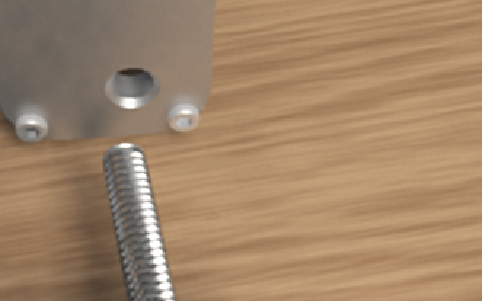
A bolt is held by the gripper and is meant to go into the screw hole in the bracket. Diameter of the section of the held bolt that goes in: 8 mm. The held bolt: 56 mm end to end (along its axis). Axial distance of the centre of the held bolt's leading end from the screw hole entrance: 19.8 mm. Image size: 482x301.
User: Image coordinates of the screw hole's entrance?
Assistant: [132, 88]
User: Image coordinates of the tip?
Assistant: [123, 156]
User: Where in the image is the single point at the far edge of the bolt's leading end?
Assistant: [125, 170]
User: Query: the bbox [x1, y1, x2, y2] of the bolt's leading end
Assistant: [102, 142, 144, 171]
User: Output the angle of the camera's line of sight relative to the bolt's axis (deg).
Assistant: 48
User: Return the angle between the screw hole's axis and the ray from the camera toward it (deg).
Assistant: 47
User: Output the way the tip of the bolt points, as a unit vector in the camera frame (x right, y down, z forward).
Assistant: [-0.18, -0.83, 0.53]
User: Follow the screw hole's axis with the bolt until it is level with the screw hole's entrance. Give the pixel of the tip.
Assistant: [118, 76]
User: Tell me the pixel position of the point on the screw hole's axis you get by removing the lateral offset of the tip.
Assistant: [139, 168]
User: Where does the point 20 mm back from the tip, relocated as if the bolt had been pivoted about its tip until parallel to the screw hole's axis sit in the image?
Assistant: [130, 249]
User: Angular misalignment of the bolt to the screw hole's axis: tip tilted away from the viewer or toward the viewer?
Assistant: away
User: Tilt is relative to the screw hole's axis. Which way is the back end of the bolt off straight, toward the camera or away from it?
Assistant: Toward the camera, by 3°.
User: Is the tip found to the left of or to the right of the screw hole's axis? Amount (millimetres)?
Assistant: 3 mm left
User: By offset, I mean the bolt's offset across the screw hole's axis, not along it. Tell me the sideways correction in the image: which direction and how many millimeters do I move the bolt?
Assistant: Right, 3 mm
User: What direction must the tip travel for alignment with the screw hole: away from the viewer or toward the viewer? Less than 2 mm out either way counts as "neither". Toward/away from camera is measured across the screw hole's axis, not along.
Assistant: away
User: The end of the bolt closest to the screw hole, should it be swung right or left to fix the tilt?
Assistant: It should be swung right.
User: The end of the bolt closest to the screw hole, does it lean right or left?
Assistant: It leans left.
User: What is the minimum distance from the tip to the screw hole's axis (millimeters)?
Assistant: 4
